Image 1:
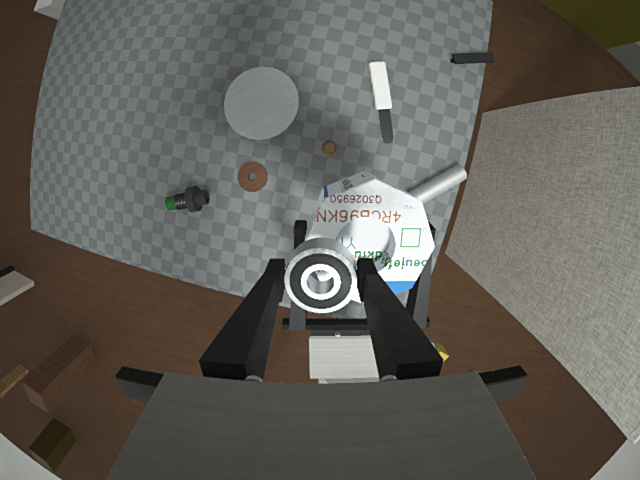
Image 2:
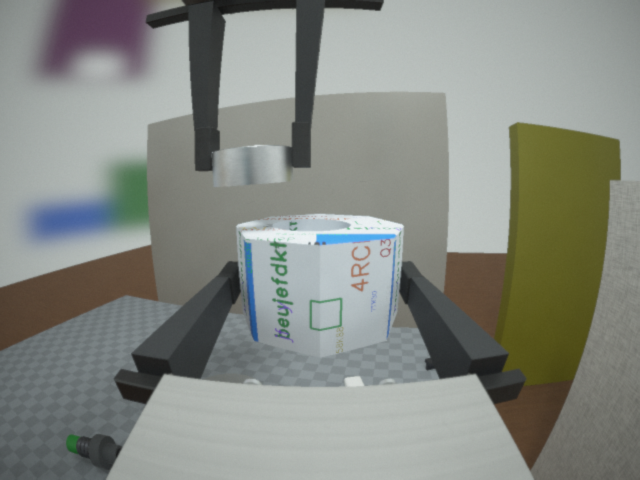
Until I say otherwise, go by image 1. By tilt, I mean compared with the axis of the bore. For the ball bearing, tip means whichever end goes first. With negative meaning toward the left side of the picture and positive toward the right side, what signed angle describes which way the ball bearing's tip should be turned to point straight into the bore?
-3°
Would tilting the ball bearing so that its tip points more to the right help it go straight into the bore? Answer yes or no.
no
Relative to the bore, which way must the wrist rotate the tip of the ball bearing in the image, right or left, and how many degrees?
Left, 3 degrees
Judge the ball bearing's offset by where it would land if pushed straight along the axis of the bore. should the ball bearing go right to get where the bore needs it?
yes
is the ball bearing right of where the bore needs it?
no
